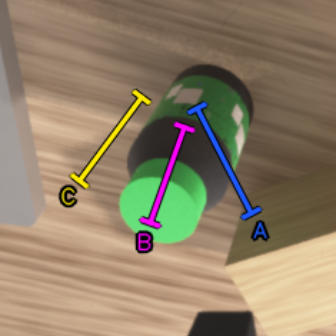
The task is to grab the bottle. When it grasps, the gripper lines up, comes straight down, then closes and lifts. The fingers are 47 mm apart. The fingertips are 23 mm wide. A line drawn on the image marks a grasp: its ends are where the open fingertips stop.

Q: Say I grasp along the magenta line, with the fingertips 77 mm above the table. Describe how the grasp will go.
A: It's held firmly, and lifts cleanly.
